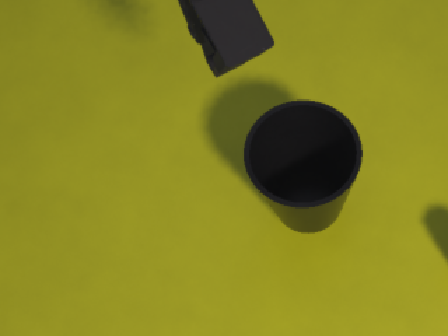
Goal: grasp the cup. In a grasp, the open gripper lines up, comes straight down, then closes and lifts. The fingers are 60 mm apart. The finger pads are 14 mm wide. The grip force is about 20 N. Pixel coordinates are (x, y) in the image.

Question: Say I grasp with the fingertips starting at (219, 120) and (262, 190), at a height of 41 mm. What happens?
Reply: A finger hits the cup on the way in.
